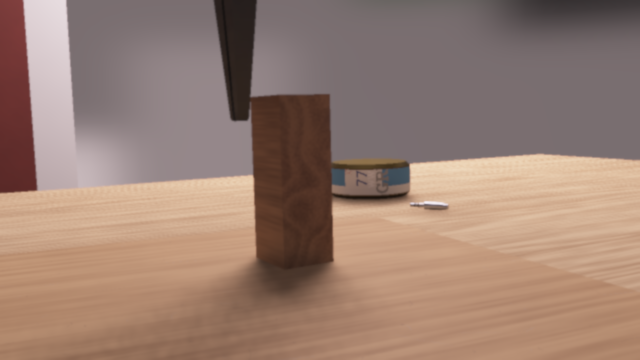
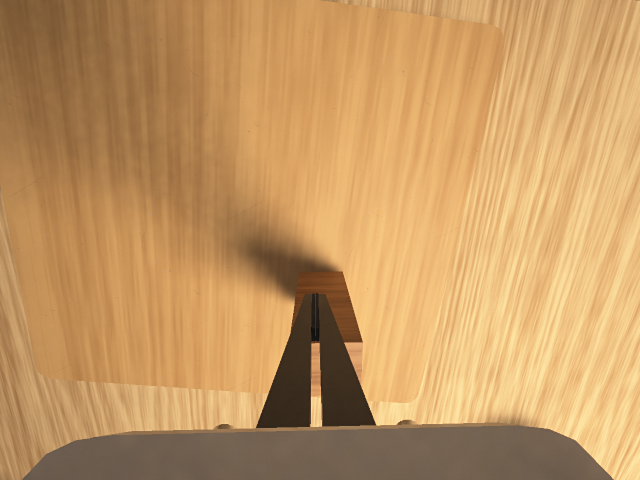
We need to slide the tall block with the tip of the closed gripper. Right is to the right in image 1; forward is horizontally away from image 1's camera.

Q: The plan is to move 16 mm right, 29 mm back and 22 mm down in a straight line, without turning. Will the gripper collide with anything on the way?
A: No
